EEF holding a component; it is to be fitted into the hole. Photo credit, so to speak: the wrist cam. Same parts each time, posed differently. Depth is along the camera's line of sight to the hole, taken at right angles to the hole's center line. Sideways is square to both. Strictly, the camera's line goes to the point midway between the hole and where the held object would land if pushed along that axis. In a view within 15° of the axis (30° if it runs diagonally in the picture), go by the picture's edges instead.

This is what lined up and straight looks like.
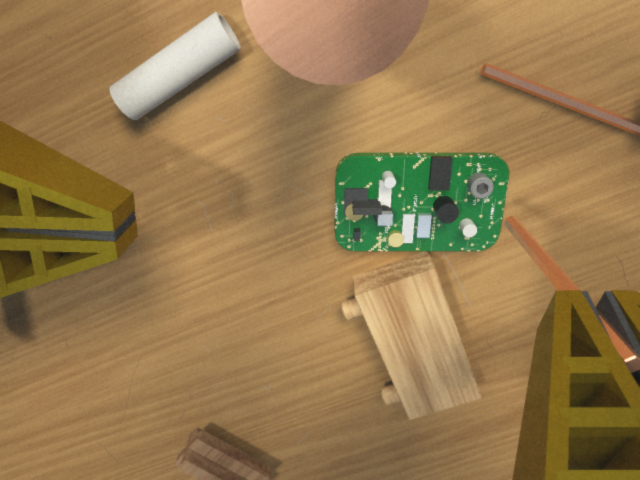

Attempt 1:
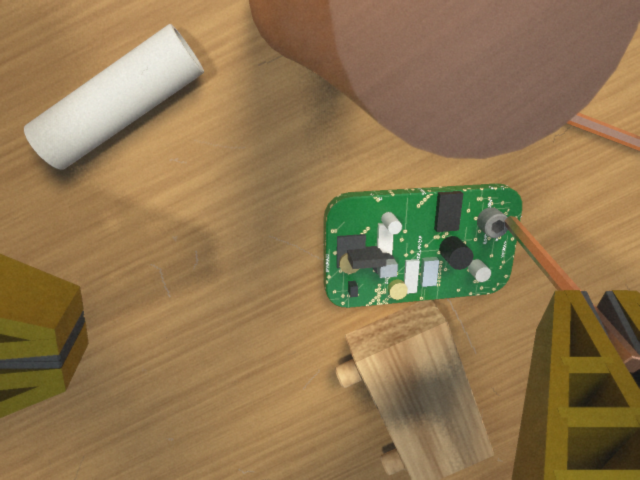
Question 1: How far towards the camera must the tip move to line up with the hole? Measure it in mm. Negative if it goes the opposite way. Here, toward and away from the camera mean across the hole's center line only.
2

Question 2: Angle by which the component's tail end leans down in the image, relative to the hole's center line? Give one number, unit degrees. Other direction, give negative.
6.3
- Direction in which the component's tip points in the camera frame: [0.00, -0.42, 0.91]

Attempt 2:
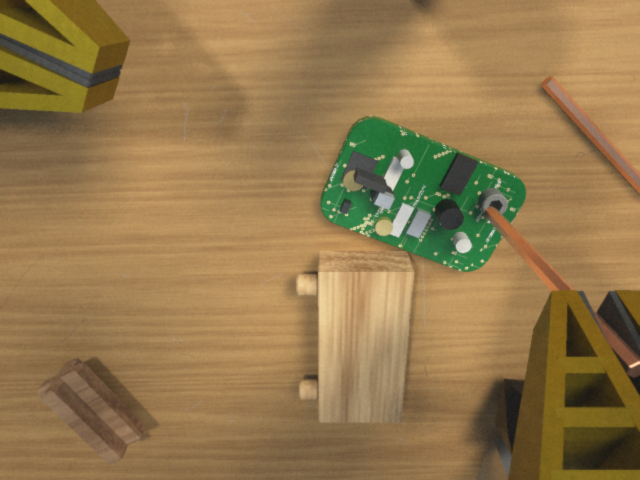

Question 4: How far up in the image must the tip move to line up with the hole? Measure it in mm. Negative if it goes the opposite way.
-3

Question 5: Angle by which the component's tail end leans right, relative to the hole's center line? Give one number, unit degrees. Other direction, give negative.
7.0
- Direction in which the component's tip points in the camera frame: [-0.12, -0.48, 0.87]

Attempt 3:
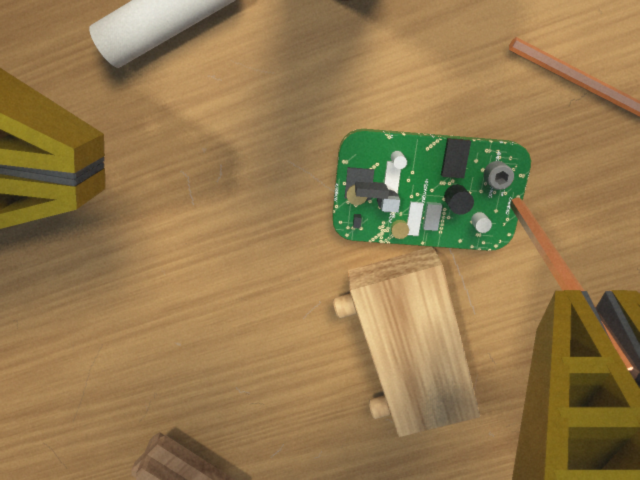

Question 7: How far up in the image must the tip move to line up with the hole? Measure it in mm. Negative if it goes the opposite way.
3

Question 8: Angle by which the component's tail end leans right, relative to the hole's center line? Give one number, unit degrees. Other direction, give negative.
-0.8
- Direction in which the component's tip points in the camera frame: [0.01, -0.53, 0.85]

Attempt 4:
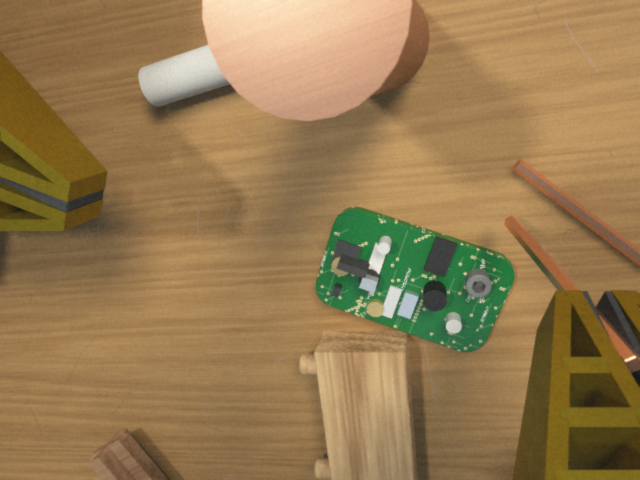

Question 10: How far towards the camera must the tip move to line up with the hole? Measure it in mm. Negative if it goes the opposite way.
-18

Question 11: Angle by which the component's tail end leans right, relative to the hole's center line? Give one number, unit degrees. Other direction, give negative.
8.7
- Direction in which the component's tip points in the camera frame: [0.00, -0.42, 0.91]

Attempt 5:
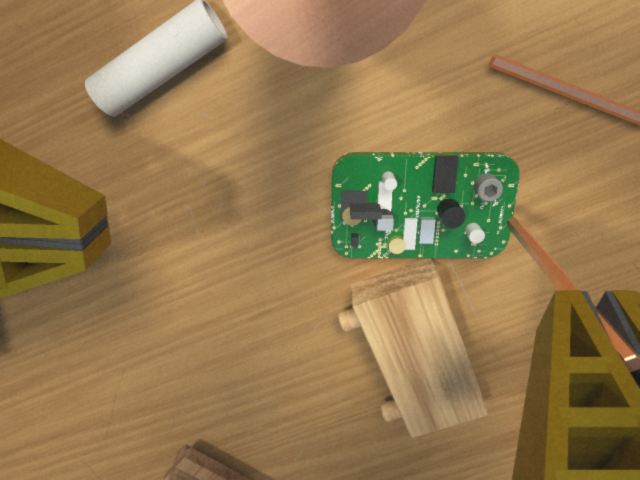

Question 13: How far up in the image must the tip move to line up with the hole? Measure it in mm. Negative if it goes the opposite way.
4

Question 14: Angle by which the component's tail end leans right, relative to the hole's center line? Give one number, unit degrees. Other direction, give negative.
-0.7
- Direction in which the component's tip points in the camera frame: [0.01, -0.41, 0.91]

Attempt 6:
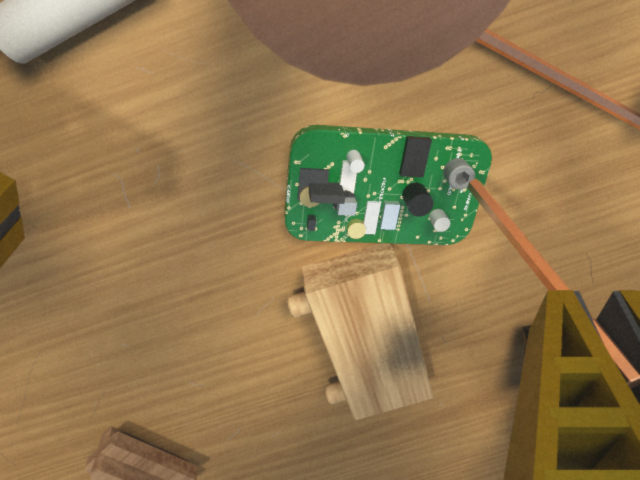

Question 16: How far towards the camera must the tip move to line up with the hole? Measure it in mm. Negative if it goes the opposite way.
-2

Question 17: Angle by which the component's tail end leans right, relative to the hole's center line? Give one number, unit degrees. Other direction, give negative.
0.0
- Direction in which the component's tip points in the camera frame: [-0.24, -0.64, 0.73]

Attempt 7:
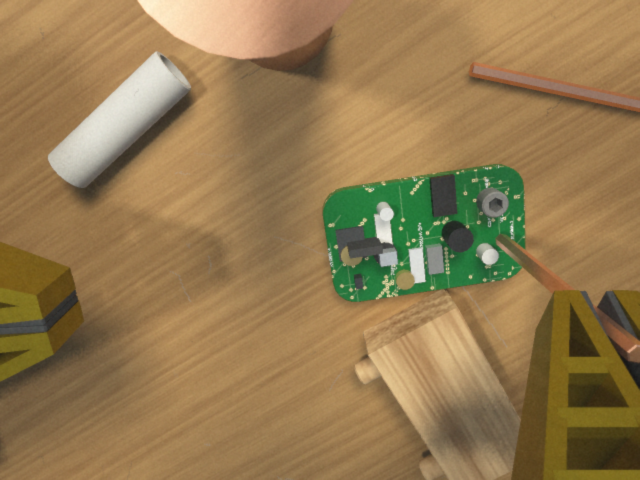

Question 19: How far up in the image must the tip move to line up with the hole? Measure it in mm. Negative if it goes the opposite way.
10

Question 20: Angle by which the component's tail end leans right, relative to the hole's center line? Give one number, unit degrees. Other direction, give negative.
0.0
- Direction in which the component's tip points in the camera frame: [-0.04, -0.31, 0.95]
